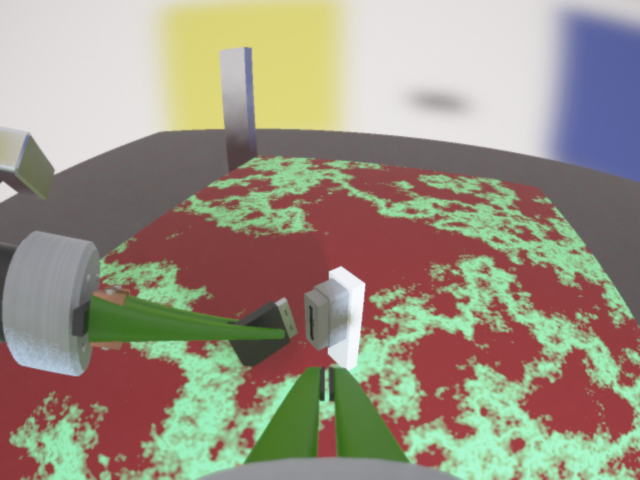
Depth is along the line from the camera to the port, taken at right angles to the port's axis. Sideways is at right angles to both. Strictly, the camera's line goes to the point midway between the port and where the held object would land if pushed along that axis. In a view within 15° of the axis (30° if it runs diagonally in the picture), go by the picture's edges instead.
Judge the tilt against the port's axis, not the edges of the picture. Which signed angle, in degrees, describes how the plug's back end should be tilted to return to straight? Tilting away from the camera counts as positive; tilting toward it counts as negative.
-5°
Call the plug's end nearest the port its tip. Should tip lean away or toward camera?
away
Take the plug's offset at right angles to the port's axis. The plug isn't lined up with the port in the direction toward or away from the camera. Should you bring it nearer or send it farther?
Farther
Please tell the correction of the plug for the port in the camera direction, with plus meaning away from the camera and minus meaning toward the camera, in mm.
+5.4 mm
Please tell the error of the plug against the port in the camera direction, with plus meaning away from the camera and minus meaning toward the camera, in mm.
-5.4 mm
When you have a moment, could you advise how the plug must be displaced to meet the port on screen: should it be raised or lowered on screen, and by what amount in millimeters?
Lowered, 11.3 mm
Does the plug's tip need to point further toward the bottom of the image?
Yes
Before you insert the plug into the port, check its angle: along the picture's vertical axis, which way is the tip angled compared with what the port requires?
Up
